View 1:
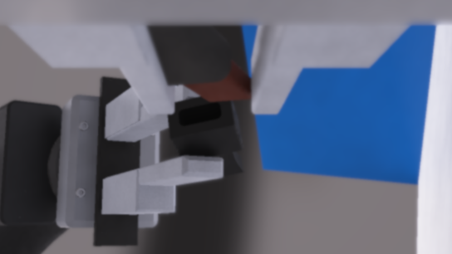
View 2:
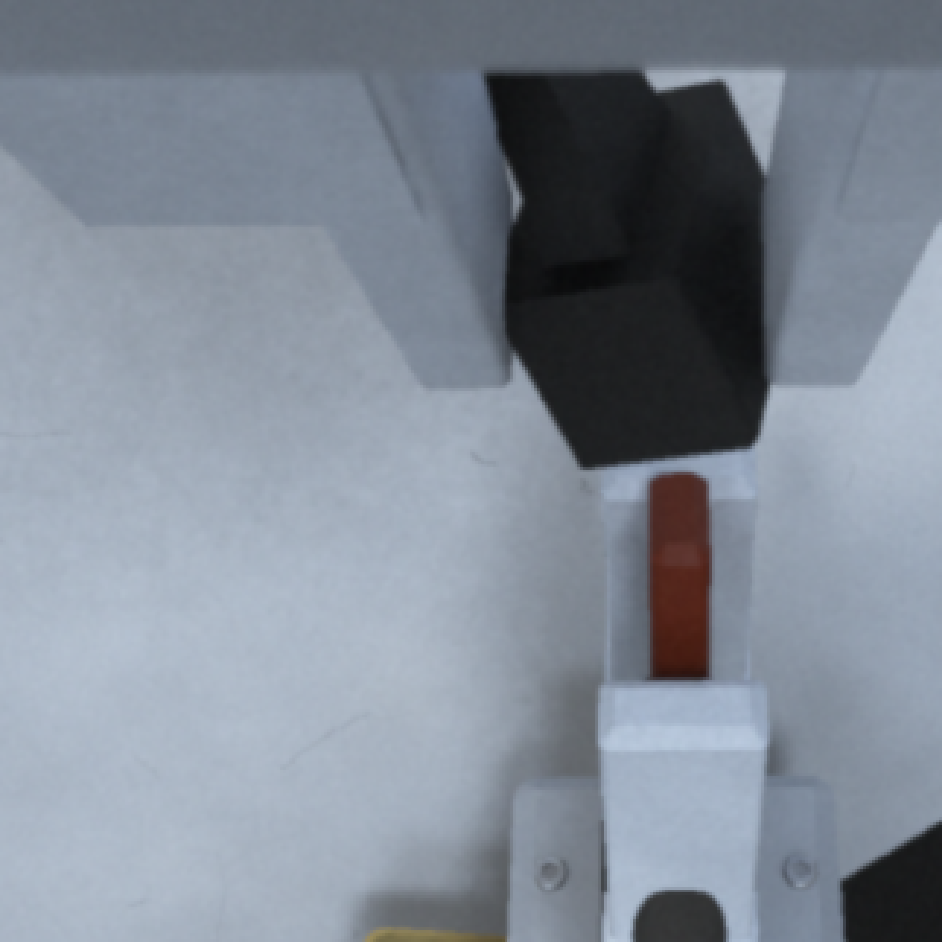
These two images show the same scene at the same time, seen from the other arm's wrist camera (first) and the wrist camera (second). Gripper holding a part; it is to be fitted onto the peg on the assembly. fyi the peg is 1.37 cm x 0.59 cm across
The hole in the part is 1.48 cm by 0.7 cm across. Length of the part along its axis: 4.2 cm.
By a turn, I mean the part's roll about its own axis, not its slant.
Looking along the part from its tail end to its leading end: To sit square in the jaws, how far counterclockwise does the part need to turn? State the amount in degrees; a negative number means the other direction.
12
